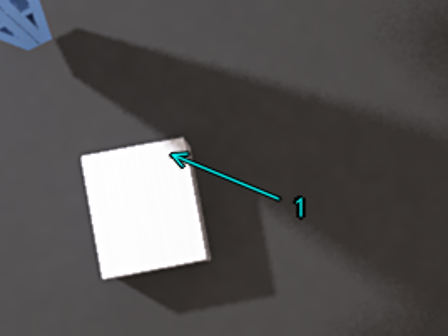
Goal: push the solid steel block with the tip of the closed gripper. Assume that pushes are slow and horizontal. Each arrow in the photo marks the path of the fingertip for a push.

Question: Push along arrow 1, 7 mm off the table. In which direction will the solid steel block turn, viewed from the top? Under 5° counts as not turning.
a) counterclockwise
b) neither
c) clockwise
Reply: a
